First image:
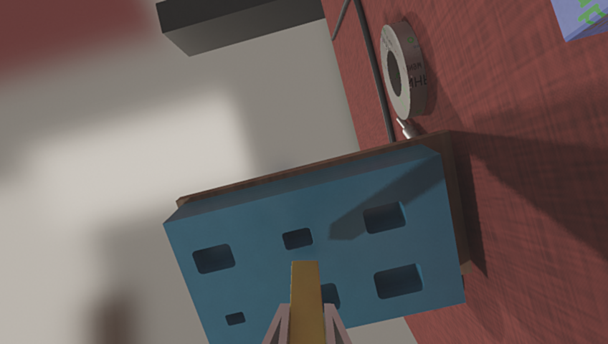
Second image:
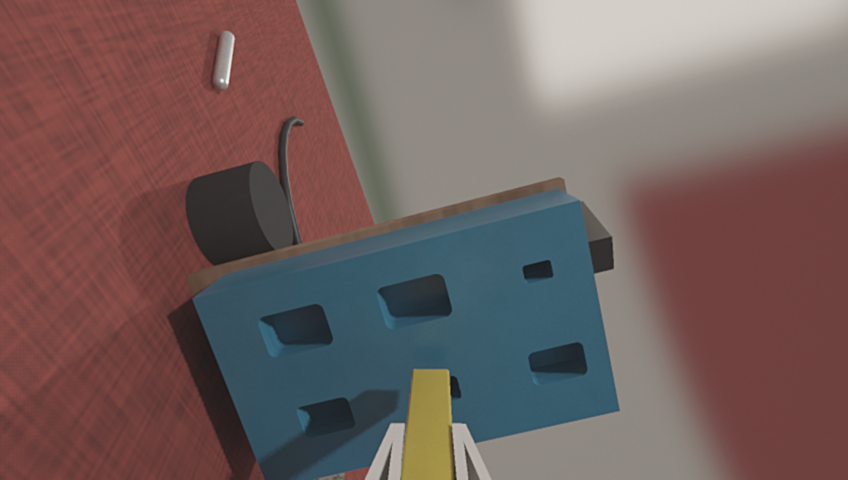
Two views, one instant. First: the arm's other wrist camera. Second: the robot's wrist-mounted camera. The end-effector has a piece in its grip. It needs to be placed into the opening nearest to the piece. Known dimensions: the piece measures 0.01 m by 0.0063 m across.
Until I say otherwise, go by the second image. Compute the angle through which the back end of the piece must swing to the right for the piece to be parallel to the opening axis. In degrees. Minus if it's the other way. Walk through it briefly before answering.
Tip at [430, 379]
30 mm back along its center line: [428, 446]
If it were straight, that would be at [431, 453]
The difference has a component of 2.5 px to the left
At about 4.71 px/mm, that's 2.5 / 4.71 = 0.5 mm
Its back end leans asin(0.5 / 30) = 1° that way, so its tip points to the right
Answer: 1

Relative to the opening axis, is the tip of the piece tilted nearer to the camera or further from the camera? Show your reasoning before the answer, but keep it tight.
If it were straight, the piece would be seen about 30° from end-on
It's seen about 27° from end-on
Its back end leans 30 - 27 = 3° nearer to the camera, so its tip points further from the camera
Answer: further

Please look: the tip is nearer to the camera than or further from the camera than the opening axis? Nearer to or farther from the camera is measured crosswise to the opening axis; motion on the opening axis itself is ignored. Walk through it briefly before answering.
The second image: tip at [430, 379], opening at [440, 391]
The first image: tip at [305, 267], opening at [297, 238]
Let g be the gap along the axis, d the offset away from the second image's camera, and s the offset to the right in the second image
s ≈ -2.6 mm
In the second image it looks -3.1 mm out along the axis: 0.52 g + 0.86 d + 0.01 s = -3.1
In the first image it looks 10.5 mm out along the axis: 0.43 g - 0.9 d + 0.08 s = 10.5
Solving: g = 7.7 mm, d = -8.2 mm
Answer: nearer

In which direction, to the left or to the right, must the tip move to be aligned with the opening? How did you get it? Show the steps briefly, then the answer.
Tip at [430, 379], opening at [440, 391]
Gap along the axis ≈ 7.7 mm
Pushed straight in, it lands at [430, 365]
Its miss has a component of 8.9 px to the left
Scale that way ≈ 3.45 px/mm
Offset = 8.9 / 3.45 = 2.6 mm
Answer: right

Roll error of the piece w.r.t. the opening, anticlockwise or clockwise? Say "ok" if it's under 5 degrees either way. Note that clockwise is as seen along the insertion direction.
clockwise

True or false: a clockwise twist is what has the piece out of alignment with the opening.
True
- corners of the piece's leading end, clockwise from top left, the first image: [291, 260], [318, 260], [318, 274], [291, 274]
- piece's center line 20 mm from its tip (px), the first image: [306, 302]
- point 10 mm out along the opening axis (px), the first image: [297, 250]
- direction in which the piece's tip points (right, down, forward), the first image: [-0.01, -0.30, 0.95]
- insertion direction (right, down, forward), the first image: [0.01, -0.25, 0.97]
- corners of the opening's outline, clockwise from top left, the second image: [417, 384], [455, 375], [462, 398], [424, 406]
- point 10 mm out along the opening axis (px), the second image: [441, 411]
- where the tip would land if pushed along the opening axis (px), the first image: [305, 257]
